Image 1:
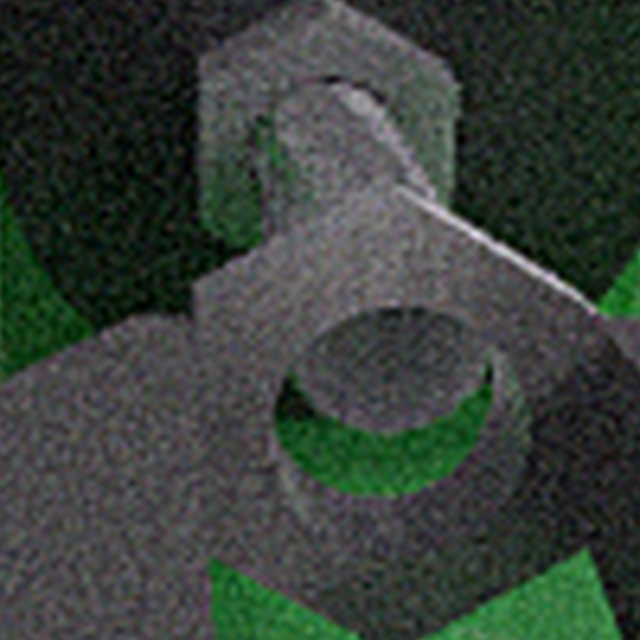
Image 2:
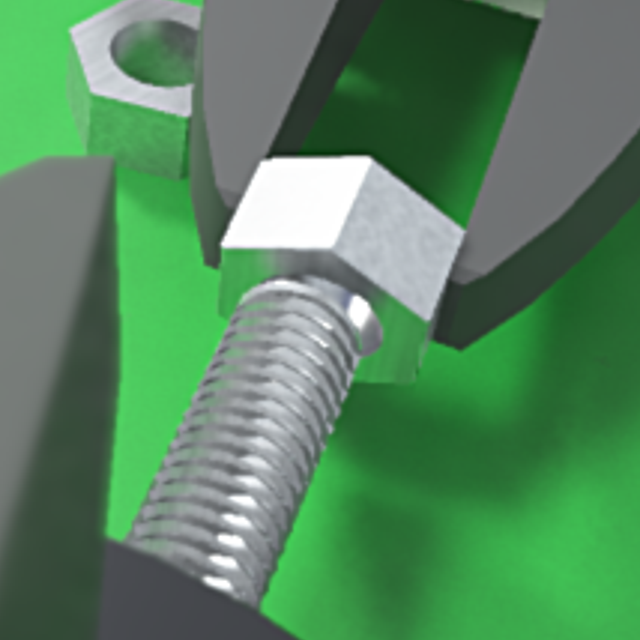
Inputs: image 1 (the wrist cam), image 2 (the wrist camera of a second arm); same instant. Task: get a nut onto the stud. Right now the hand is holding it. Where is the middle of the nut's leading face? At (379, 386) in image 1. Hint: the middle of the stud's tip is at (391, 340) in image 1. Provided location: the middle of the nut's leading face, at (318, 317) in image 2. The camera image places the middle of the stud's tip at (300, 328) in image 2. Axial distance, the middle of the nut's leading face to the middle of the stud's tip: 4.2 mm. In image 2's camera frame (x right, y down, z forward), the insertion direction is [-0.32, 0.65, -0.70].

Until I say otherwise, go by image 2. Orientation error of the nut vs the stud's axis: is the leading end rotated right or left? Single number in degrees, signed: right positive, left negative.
0

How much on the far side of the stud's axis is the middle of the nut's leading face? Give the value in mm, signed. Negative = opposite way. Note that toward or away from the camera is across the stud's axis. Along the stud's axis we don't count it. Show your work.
Image 2: leading end at (318, 317), stud at (300, 328)
Image 1: leading end at (379, 386), stud at (391, 340)
Let g be the gap along the axis, d the offset away from image 2's camera, and s the offset to the right in image 2
s ≈ 1.5 mm
In image 2 it looks 2.1 mm out along the axis: 0.74 g - 0.67 d = 2.1
In image 1 it looks 2.8 mm out along the axis: 0.39 g + 0.9 d - 0.2 s = 2.8
Solving: g = 4.3 mm, d = 1.6 mm
Answer: 1.6

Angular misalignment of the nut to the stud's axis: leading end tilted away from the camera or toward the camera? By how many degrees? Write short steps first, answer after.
Leading end at (318, 317)
10 mm back along its center line: (346, 253)
If it were straight, that would be at (342, 262)
The difference has a component of 10.6 px toward the camera
At about 5.74 px/mm, that's 10.6 / 5.74 = 1.8 mm
Its back end leans asin(1.8 / 10) = 10° that way, so its leading end points away from the camera
Answer: Away, 10 degrees
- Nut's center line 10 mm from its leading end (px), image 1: (394, 420)
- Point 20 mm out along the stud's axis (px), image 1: (431, 460)
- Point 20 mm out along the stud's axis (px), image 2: (348, 218)
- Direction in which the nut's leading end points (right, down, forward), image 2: [-0.36, 0.75, -0.55]
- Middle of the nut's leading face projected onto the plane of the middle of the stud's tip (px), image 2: (307, 342)
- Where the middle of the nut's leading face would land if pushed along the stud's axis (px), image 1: (373, 363)
